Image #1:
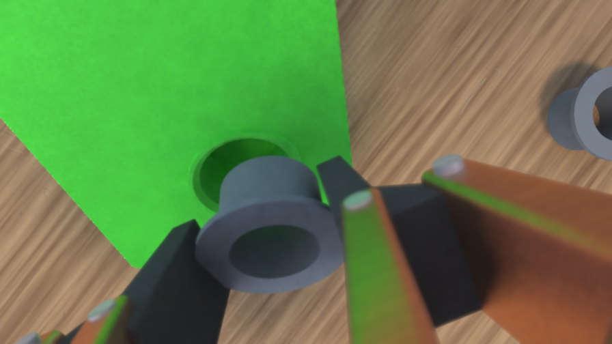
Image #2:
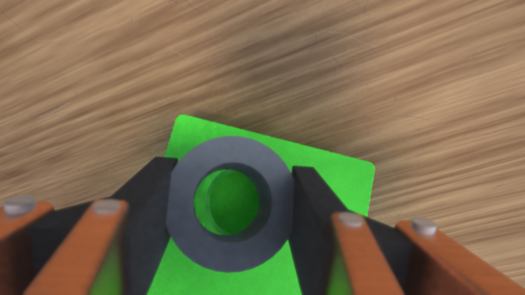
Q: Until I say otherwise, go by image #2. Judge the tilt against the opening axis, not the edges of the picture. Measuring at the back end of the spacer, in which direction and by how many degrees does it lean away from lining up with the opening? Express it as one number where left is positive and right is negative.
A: -6°
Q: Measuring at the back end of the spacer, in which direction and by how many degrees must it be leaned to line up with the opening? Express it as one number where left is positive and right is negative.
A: +6°
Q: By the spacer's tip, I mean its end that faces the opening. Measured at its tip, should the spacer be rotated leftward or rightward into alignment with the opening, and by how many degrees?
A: Rightward, 6°
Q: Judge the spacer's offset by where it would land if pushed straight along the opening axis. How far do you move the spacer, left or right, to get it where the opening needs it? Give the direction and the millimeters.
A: 6.1 mm right
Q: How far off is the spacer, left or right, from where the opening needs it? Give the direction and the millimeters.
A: 6.1 mm left
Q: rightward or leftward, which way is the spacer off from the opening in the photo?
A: leftward
